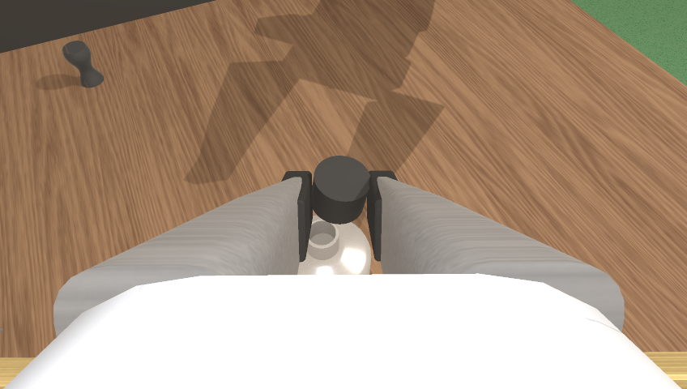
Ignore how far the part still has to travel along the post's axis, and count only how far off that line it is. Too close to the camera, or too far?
Too close.
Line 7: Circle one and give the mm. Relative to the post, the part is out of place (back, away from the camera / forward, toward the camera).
Forward, toward the camera, 6.1 mm
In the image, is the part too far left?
No
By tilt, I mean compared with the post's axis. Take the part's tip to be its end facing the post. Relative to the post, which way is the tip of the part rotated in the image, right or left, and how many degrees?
Left, 8 degrees
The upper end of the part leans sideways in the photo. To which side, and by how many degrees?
Right, 8°
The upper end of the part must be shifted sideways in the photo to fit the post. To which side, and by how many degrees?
Left, 8°
